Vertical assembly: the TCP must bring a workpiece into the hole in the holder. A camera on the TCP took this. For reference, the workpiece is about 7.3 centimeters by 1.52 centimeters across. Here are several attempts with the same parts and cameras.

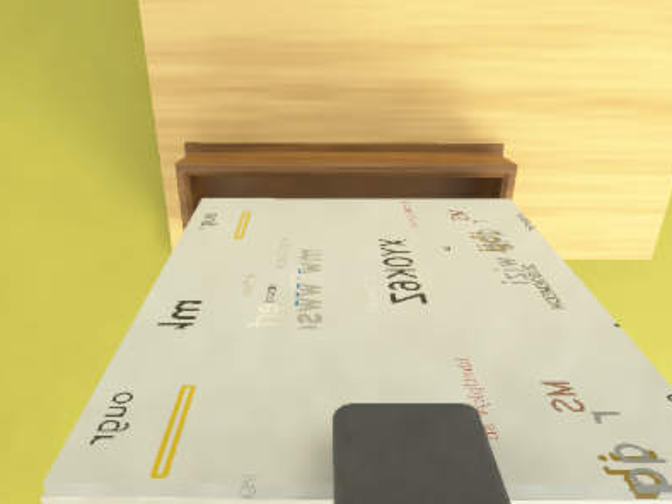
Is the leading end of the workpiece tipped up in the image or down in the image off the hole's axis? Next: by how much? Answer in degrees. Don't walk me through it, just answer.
Up, 5°

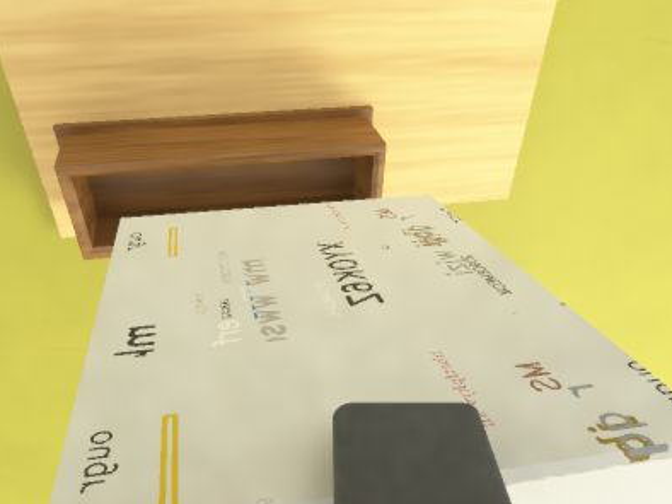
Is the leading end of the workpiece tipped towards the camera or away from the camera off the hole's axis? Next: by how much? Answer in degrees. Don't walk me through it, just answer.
Away, 9°

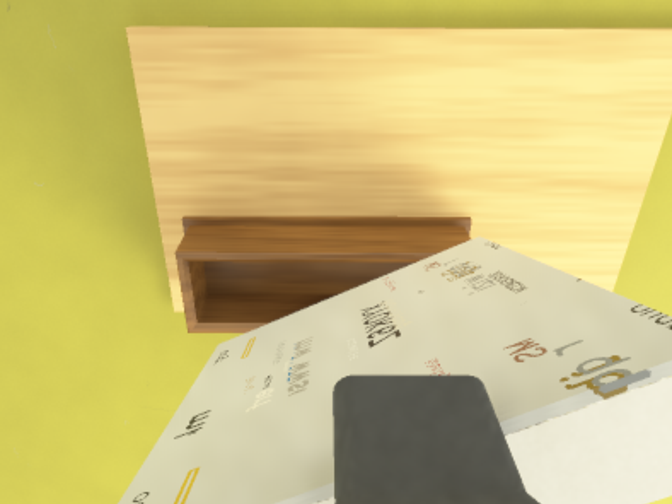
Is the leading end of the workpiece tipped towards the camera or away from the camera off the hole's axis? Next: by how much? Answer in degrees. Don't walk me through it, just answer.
Away, 14°

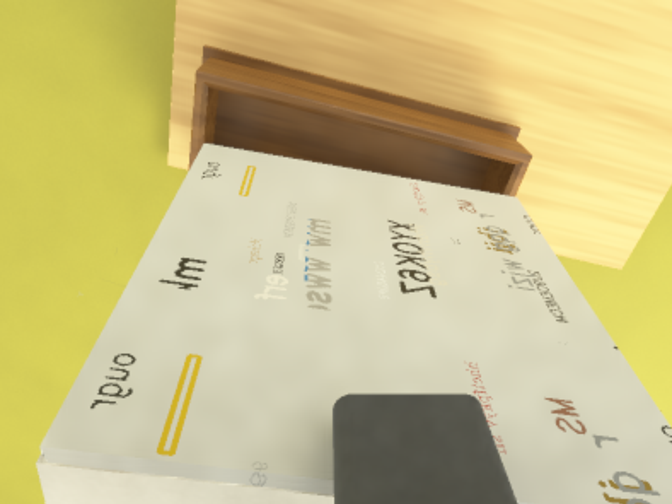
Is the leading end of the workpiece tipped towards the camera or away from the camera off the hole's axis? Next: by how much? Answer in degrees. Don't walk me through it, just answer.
Towards, 2°

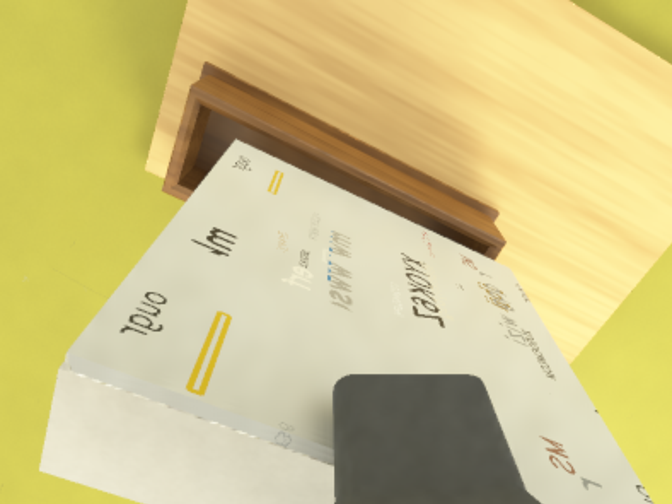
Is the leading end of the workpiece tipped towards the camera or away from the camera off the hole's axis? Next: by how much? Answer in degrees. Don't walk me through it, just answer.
0°
